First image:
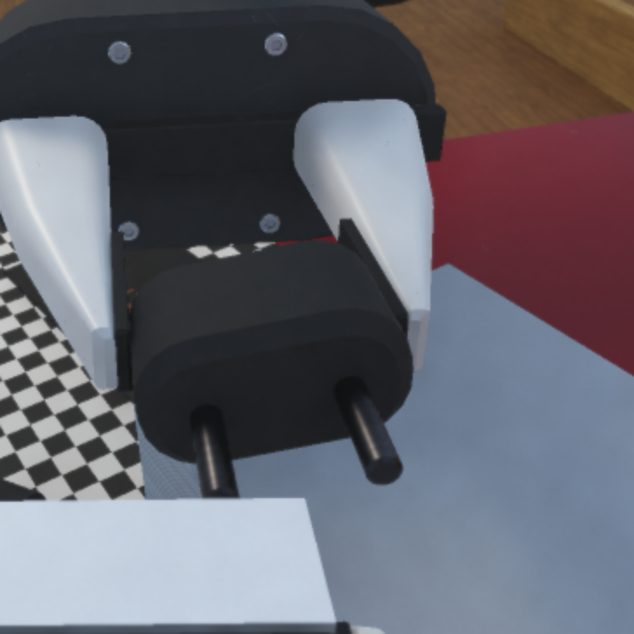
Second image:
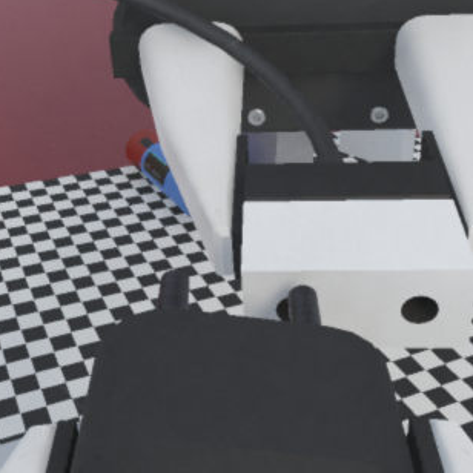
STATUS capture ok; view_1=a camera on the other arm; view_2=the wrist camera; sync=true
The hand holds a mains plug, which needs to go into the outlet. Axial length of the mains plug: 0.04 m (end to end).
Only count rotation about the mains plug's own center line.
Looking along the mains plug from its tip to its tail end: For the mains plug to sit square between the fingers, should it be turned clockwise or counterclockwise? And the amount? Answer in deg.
9.6 degrees clockwise
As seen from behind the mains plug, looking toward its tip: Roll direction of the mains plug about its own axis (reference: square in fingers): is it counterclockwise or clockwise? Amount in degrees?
9.6 degrees clockwise
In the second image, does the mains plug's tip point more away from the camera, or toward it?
away
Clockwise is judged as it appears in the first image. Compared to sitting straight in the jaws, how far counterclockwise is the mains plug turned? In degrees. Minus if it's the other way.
9.6
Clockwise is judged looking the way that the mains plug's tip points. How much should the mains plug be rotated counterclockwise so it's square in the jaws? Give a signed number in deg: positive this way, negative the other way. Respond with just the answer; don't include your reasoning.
9.6
